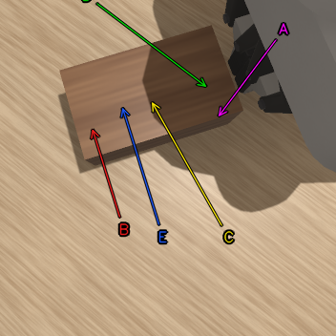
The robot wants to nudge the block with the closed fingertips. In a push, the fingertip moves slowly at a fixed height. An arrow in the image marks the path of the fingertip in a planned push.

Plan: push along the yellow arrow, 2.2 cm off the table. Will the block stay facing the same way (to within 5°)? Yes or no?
Yes
